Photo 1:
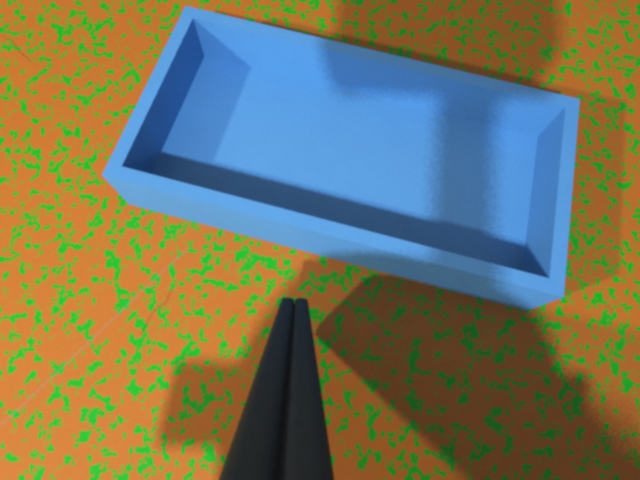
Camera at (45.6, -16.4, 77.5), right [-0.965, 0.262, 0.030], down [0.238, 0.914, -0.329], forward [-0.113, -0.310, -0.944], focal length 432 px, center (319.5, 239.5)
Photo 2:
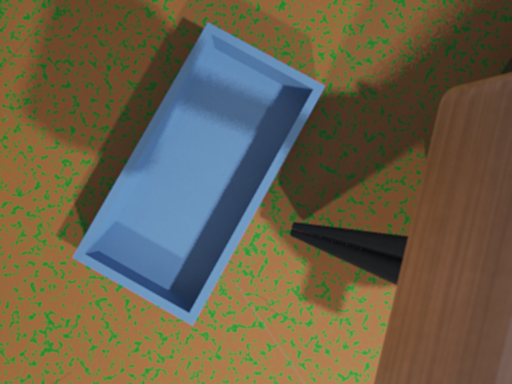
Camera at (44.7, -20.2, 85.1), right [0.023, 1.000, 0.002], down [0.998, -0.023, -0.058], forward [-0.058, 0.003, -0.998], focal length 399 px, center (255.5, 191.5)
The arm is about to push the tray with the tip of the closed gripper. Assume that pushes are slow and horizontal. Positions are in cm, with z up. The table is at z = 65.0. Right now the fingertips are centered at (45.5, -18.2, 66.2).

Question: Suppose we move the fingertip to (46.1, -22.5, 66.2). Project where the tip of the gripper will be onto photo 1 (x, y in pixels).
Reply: (237, 180)

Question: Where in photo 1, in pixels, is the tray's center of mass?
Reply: (349, 158)

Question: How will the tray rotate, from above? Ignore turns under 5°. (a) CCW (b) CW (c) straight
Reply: b

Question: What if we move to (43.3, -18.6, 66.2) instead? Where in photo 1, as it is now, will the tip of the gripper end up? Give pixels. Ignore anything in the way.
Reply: (370, 282)
